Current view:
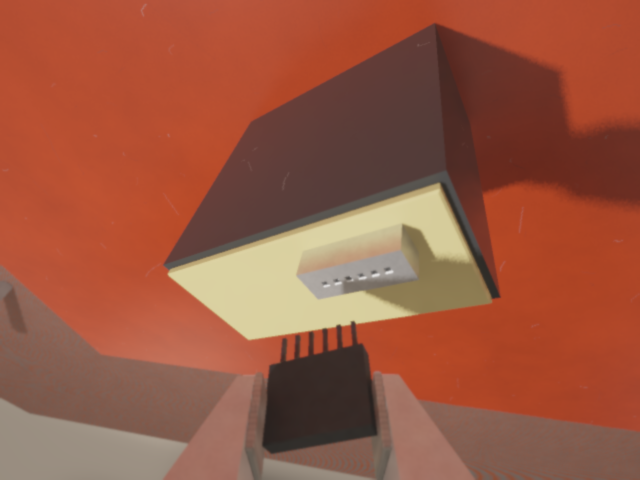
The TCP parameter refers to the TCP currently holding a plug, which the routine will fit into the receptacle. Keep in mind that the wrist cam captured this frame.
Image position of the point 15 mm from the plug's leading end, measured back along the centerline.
[318, 390]
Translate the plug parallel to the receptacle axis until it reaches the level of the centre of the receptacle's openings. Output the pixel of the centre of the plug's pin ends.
[327, 288]
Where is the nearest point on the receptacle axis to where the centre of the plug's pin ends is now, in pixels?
[348, 321]
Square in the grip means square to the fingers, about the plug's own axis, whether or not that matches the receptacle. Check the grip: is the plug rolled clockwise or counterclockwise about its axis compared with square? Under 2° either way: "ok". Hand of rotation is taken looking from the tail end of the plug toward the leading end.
Counterclockwise
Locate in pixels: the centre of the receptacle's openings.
[354, 277]
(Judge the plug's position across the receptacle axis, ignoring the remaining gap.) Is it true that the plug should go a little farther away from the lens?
No
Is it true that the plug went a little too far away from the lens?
Yes
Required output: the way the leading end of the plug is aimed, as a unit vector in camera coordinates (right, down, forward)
[-0.01, -0.63, 0.78]
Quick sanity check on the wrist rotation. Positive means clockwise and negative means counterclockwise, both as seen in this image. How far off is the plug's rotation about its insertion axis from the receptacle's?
9°
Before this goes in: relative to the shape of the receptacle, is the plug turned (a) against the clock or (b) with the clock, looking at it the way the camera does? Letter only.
b
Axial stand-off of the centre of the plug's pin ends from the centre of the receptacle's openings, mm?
13 mm
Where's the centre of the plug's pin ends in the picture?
[318, 330]
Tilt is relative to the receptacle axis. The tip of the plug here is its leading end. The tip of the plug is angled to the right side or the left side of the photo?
It is angled to the left side.
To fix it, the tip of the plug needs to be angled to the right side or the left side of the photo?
It needs to be angled to the right side.
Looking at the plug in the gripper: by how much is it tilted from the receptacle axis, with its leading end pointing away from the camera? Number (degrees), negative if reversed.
+9
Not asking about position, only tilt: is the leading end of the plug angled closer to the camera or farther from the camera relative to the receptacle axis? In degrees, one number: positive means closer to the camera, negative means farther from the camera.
-9
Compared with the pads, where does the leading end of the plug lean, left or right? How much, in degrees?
0°
